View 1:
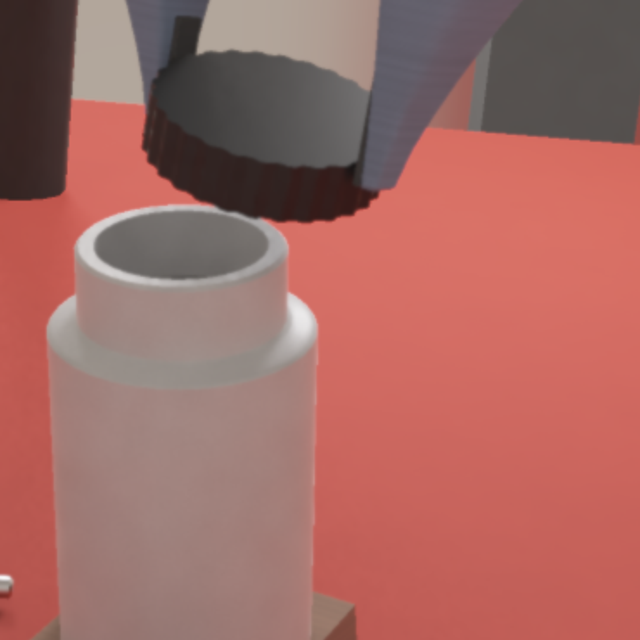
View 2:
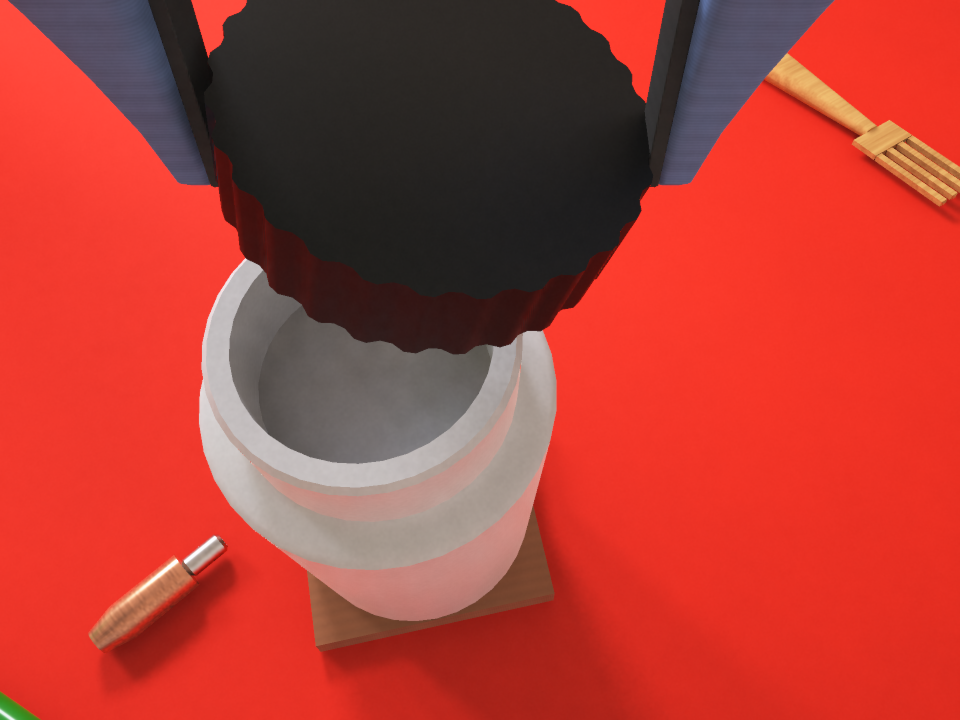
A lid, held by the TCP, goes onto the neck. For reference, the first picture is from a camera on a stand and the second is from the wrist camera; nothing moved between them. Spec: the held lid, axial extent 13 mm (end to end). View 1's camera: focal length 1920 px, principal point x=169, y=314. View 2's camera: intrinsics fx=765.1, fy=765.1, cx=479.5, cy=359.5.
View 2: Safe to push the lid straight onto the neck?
No. Swing the lid's tail end 13 degrees left, pivoting on its leading end. Shift the lid 13 mm left and 12 mm towards the camera. Then guide it straight on.
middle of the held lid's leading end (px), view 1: x=262, y=160
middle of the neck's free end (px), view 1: x=181, y=243
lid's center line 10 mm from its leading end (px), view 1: x=271, y=118
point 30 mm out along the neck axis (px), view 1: x=179, y=108
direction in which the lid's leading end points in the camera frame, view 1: [-0.16, 0.83, 0.53]
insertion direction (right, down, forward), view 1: [0.01, 0.90, 0.43]
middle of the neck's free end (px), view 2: x=362, y=335
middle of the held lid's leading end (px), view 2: x=425, y=174
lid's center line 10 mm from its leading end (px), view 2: x=438, y=119
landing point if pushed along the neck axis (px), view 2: x=433, y=245
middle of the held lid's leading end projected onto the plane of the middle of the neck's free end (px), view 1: x=261, y=234
